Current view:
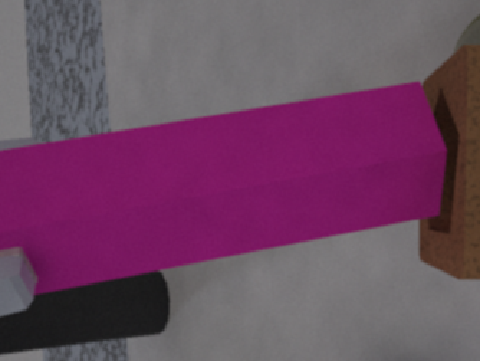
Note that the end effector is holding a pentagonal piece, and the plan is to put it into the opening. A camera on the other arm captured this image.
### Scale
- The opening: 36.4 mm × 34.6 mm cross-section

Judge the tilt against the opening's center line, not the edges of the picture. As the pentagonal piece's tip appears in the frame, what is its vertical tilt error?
Tip tilted up

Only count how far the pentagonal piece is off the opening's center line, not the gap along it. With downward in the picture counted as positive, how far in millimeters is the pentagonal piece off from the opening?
-4.4 mm

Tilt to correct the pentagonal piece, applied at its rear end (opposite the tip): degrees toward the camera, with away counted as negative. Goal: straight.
-6.4°

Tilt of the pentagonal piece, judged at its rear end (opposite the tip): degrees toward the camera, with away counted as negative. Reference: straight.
6.4°
